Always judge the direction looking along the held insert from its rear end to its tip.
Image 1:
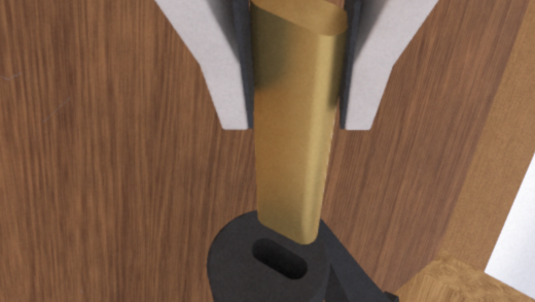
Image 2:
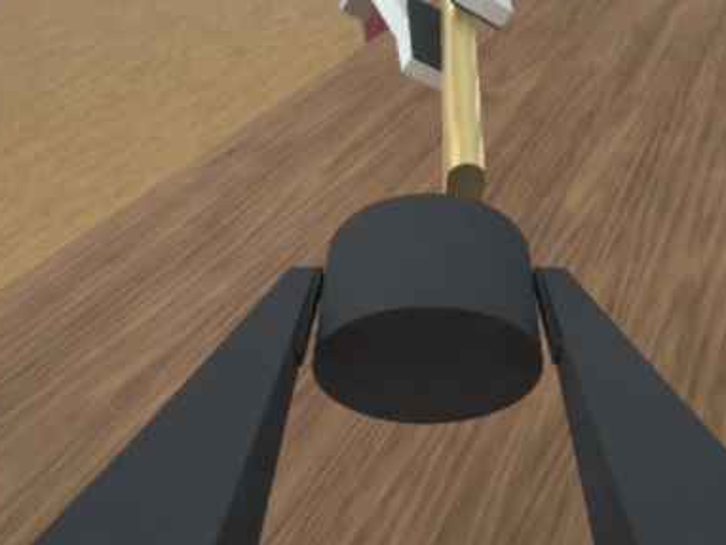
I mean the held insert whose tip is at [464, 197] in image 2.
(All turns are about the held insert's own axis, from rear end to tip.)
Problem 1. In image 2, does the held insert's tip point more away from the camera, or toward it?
Toward
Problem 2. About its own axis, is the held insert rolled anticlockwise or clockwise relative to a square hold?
Clockwise
